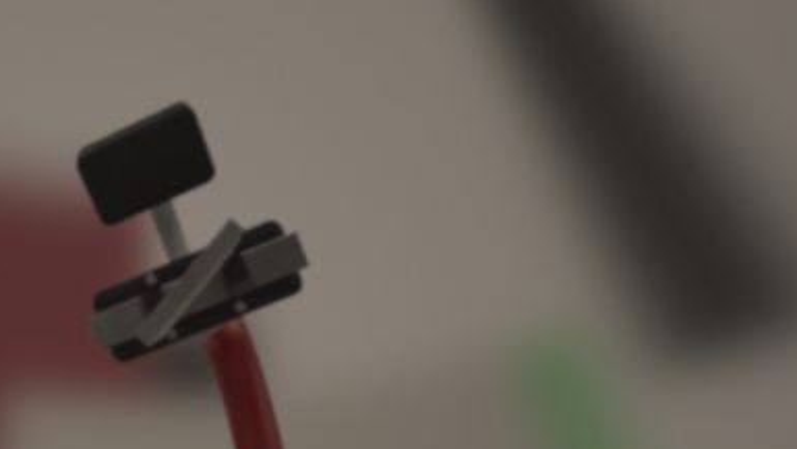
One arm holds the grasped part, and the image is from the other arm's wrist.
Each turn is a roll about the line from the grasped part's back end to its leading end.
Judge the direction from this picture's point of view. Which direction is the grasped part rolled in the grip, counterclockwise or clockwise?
Counterclockwise
